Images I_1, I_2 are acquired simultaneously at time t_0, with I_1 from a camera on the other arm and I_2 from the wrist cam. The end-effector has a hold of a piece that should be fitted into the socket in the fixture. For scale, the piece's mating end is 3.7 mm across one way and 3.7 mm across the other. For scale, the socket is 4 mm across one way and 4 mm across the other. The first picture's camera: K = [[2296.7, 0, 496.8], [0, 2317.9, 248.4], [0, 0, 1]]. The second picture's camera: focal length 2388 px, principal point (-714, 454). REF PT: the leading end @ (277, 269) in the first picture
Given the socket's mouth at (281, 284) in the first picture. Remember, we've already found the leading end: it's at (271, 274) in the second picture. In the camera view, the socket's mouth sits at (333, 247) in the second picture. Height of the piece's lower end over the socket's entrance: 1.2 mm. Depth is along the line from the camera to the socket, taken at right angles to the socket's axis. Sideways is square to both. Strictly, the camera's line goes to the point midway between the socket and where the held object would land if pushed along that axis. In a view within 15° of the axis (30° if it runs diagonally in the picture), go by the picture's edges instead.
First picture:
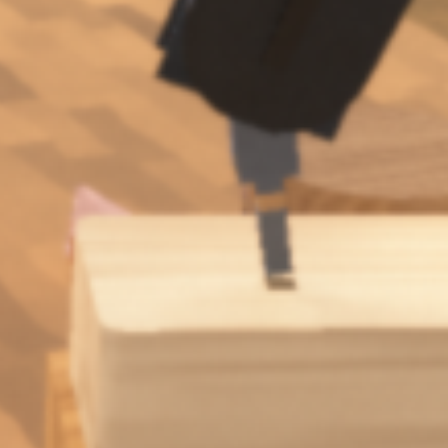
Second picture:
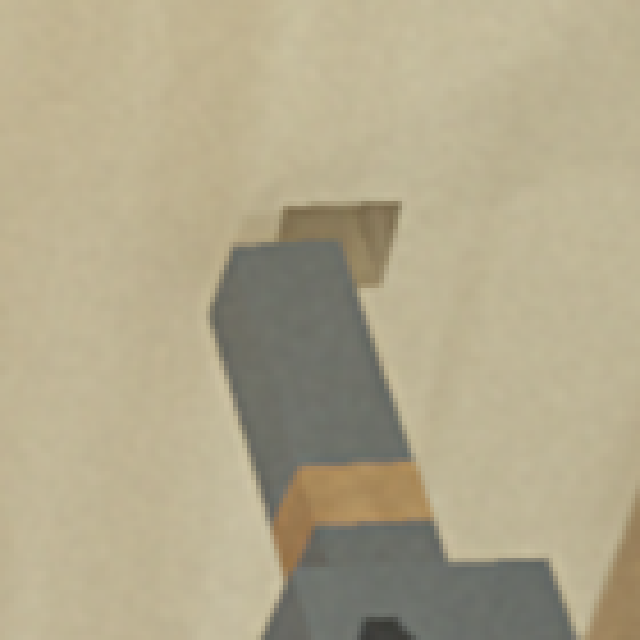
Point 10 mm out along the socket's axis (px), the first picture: (287, 212)
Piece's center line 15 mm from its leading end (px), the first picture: (265, 164)
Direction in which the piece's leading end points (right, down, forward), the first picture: [0.05, 0.87, 0.48]
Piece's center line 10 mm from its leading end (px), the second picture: (345, 509)
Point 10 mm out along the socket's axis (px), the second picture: (404, 442)
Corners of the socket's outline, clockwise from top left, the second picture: (283, 205), (403, 200), (381, 288), (265, 292)
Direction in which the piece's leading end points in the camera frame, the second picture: [0.00, -0.81, 0.59]
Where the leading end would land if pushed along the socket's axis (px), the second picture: (264, 253)
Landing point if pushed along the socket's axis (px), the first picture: (277, 277)
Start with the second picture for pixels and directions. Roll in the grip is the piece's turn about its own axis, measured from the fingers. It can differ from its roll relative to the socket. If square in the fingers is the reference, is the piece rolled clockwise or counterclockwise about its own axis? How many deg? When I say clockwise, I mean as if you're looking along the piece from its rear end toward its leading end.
Counterclockwise, 5°
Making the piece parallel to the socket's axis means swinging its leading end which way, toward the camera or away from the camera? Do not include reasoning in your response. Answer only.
Away
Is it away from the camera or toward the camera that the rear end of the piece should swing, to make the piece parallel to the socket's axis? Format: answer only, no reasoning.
Toward
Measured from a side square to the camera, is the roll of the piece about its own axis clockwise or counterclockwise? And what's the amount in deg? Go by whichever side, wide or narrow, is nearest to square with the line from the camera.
Clockwise, 23°
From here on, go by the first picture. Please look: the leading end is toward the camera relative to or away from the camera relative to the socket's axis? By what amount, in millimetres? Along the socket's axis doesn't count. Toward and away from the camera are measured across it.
Away, 2.2 mm
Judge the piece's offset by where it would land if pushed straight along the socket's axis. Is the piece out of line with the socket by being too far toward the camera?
No
